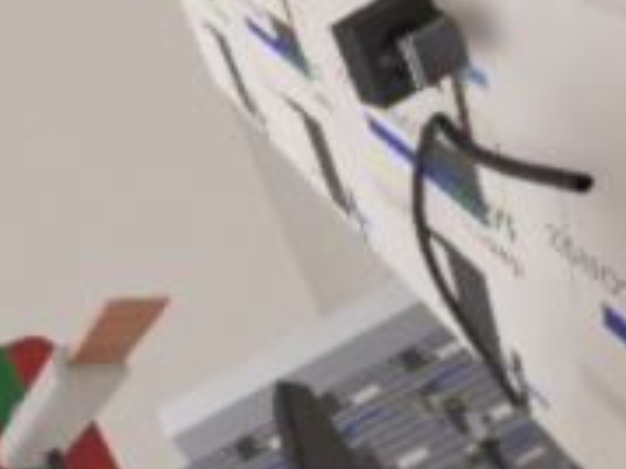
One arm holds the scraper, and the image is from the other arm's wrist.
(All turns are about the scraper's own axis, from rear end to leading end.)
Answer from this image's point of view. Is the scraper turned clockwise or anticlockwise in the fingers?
Clockwise
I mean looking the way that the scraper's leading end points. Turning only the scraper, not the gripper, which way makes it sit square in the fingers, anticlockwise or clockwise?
Clockwise
